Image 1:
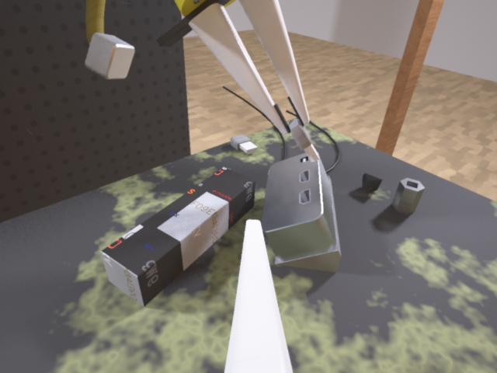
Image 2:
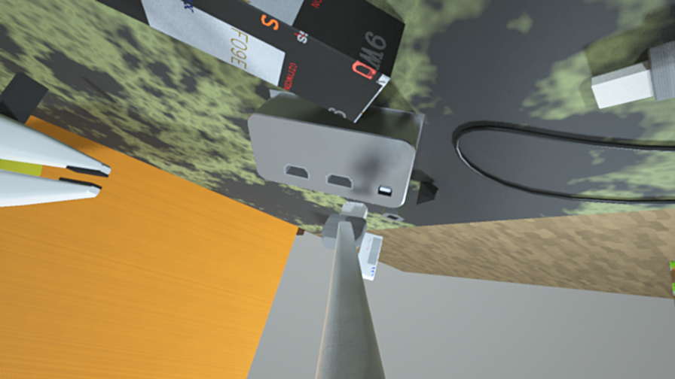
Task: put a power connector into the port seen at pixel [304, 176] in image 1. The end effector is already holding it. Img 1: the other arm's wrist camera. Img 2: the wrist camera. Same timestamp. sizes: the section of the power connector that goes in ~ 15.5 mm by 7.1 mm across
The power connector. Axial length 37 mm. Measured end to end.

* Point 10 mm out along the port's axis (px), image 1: (300, 167)
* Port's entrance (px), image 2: (339, 180)
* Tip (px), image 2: (355, 207)
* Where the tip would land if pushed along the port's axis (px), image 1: (317, 164)
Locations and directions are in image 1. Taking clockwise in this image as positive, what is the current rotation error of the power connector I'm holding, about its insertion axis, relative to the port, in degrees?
-8°
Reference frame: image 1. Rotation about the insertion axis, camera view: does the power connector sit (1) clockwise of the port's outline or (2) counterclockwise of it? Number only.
2
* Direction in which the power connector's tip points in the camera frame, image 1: [0.55, 0.72, 0.42]
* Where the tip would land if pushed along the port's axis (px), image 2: (358, 199)
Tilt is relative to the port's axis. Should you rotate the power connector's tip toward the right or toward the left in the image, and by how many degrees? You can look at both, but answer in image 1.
Toward the left, 9°
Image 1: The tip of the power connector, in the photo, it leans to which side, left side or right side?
right
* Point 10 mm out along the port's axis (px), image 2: (334, 190)
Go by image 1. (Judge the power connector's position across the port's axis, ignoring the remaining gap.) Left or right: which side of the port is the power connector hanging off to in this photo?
right
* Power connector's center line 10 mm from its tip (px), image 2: (351, 215)
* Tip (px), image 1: (314, 157)
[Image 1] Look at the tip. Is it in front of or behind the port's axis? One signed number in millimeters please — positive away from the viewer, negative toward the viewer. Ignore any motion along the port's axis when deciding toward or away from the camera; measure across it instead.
10.8
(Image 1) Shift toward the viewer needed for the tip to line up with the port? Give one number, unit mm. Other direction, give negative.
10.8
